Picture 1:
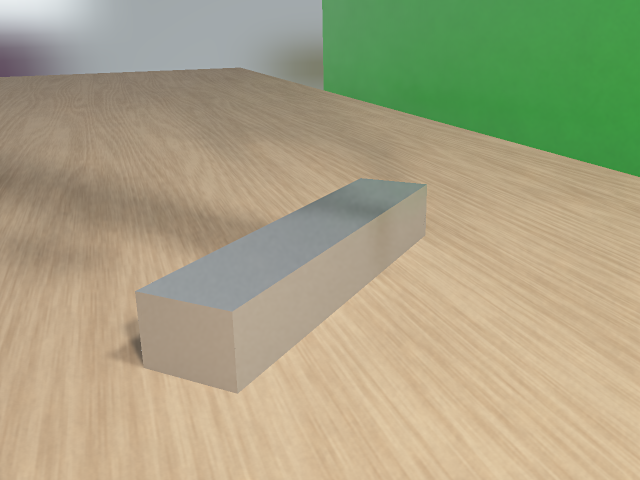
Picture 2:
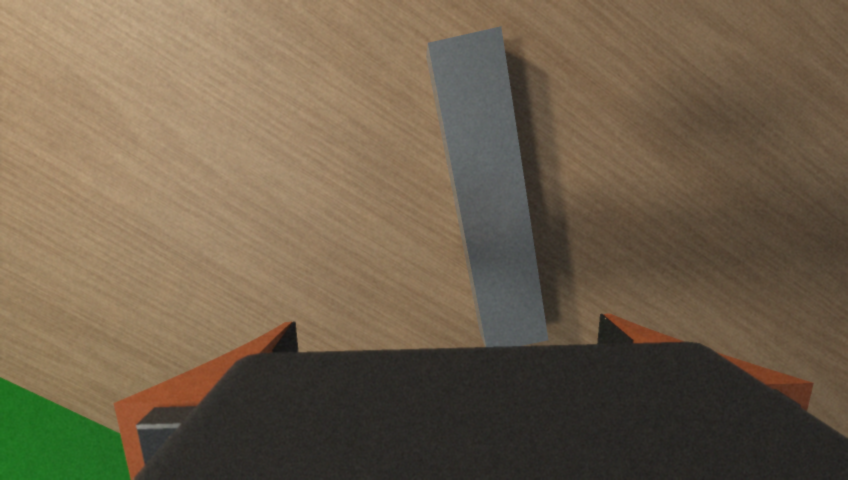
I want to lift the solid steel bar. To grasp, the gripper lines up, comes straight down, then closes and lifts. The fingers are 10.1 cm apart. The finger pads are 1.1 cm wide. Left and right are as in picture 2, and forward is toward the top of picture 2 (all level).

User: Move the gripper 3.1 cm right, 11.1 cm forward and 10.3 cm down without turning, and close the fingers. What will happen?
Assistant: It swings in the fingers, since they grip too far from its center of mass.

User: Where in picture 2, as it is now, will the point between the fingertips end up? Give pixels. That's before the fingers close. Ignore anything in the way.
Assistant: [491, 54]

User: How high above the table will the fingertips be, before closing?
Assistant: 1.6 cm

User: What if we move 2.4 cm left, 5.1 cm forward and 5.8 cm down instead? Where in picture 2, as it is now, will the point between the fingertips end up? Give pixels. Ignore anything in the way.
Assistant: [385, 170]

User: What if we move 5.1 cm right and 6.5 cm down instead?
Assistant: [537, 272]

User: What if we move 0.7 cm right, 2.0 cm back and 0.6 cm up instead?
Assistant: [469, 395]

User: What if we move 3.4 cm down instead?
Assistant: [441, 295]

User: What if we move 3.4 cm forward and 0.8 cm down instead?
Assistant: [448, 227]

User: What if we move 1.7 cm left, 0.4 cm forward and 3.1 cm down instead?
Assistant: [402, 289]

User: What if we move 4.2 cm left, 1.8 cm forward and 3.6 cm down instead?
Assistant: [340, 254]
